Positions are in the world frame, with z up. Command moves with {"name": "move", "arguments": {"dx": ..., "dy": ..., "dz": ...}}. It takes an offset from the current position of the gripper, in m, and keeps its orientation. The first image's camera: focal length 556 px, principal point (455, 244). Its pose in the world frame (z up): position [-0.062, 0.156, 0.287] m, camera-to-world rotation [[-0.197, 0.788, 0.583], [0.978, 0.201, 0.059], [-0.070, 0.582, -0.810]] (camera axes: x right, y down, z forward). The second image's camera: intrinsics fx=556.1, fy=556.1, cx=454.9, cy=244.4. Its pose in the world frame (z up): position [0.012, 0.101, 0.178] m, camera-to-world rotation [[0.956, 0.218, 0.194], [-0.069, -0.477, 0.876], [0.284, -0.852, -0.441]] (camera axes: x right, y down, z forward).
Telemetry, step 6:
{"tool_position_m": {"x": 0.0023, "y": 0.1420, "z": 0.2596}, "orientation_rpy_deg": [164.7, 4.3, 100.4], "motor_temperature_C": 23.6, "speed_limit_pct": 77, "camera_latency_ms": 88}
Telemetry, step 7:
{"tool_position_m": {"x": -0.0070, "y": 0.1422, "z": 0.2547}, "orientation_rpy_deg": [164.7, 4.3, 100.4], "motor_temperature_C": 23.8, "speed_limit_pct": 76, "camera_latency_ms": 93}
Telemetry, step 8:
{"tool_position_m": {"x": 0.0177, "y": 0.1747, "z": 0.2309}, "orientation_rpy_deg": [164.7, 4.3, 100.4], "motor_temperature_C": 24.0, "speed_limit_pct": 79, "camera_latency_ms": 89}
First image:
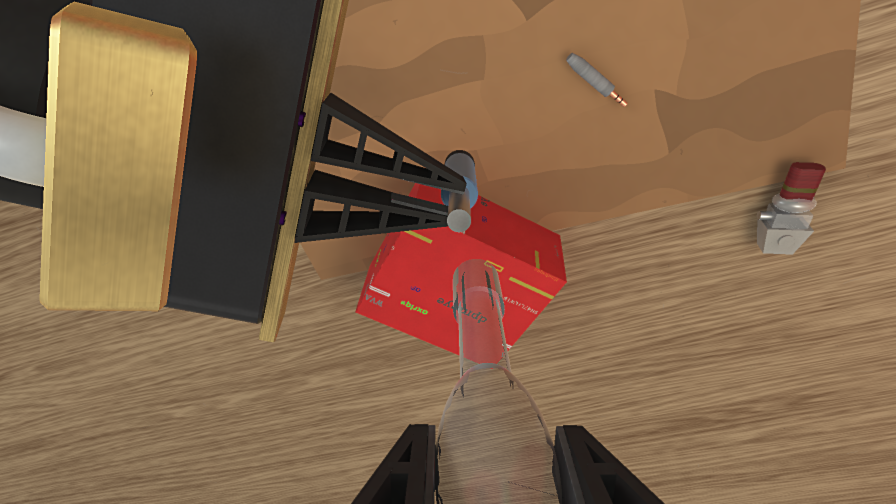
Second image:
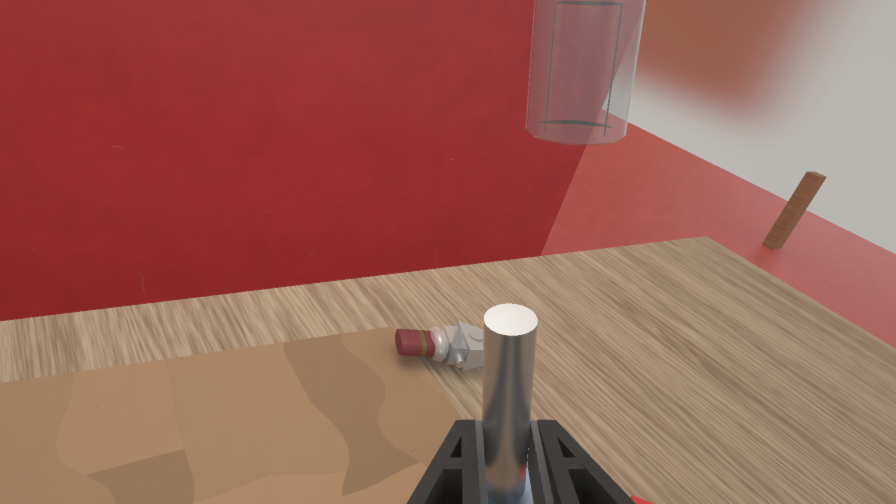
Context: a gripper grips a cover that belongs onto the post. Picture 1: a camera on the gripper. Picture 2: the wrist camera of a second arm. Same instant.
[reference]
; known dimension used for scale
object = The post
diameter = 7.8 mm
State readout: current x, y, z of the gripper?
{"x": 0.0177, "y": 0.1747, "z": 0.2309}
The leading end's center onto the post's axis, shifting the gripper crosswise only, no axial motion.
{"name": "move", "arguments": {"dx": -0.0085, "dy": -0.0069, "dz": -0.0026}}
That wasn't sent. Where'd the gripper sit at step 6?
{"x": 0.0023, "y": 0.1420, "z": 0.2596}
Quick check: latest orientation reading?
[164.7, 4.3, 100.4]
